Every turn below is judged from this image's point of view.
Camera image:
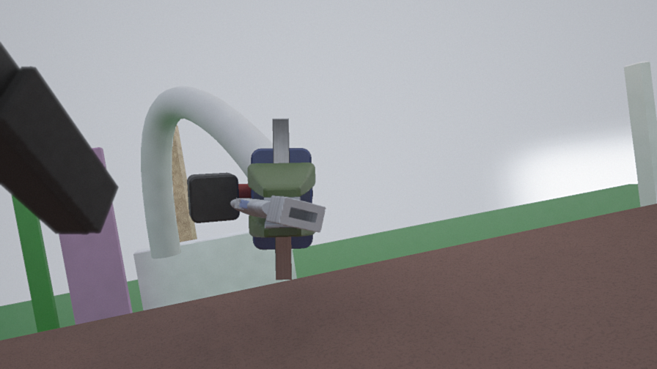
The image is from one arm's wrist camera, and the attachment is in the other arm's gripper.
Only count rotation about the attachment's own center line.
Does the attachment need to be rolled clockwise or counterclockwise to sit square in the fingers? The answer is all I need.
Counterclockwise
